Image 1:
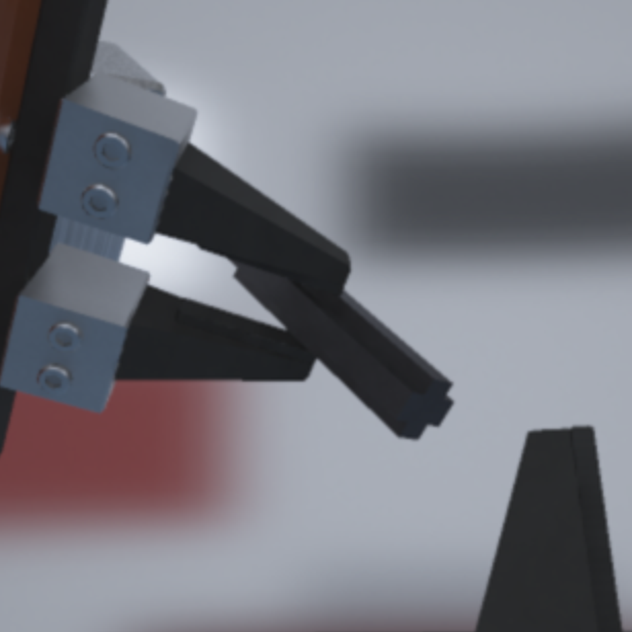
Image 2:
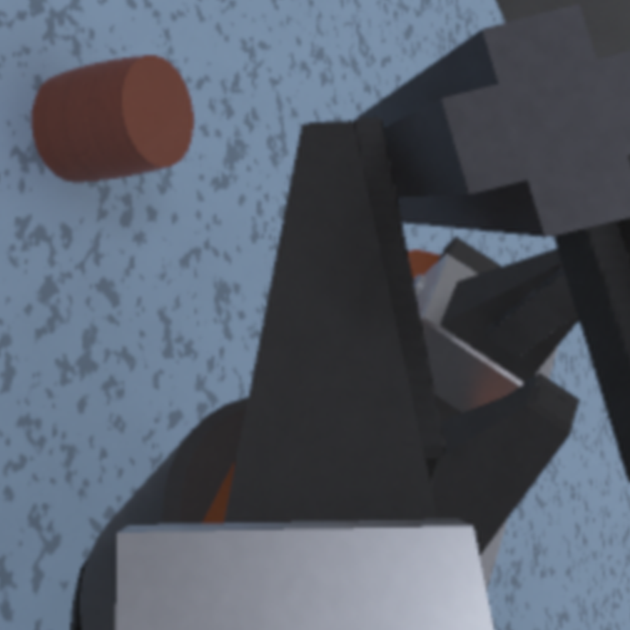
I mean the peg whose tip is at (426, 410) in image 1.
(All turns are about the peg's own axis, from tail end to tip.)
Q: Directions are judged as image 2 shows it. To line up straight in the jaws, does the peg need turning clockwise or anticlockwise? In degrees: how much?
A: clockwise, 11 degrees

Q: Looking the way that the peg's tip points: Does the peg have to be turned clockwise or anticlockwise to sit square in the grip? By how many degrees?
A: clockwise, 11 degrees
